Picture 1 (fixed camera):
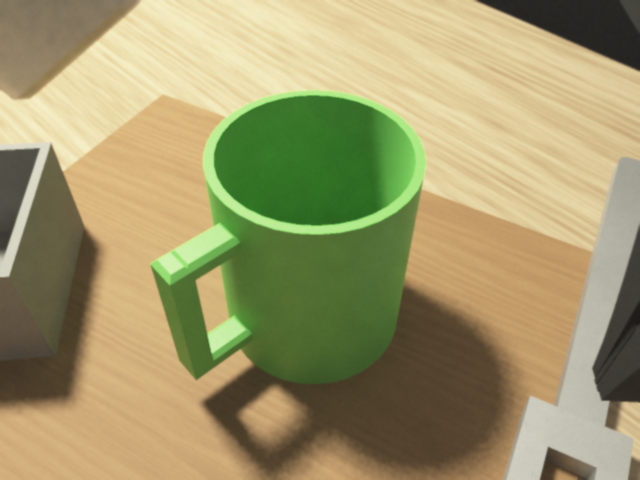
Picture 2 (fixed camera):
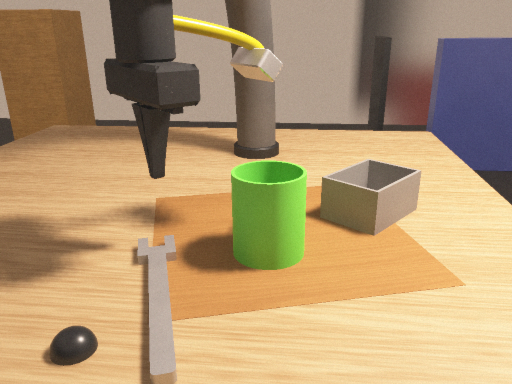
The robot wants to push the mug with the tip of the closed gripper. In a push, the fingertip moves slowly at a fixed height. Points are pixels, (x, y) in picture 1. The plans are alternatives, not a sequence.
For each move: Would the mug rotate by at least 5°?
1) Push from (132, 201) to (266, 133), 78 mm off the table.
Yes
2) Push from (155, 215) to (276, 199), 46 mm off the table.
Yes
